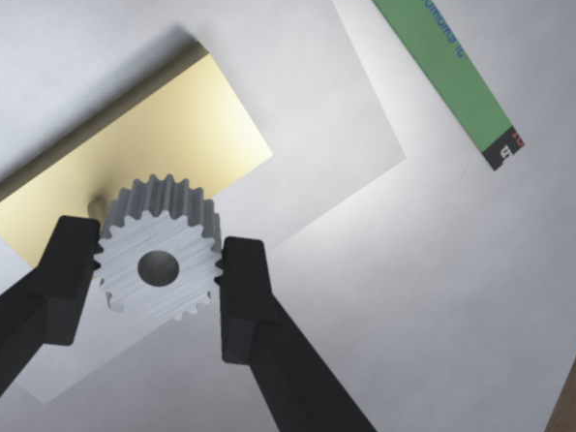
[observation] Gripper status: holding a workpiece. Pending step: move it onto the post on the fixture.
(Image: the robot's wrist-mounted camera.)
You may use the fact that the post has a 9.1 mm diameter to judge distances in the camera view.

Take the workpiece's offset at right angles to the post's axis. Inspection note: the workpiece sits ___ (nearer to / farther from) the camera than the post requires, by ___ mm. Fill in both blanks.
Nearer to, 39.6 mm

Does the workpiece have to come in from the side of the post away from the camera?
No

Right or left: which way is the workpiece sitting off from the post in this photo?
right

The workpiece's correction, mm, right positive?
-18.4 mm

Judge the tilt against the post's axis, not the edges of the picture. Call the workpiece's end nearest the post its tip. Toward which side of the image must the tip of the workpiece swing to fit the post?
Left

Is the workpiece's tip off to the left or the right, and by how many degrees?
The right, 13°

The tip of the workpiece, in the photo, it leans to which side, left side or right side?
right

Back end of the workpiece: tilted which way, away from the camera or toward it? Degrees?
Toward the camera, 7°

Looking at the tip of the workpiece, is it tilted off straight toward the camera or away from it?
Away

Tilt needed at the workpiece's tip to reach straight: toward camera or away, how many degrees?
Toward, 7°
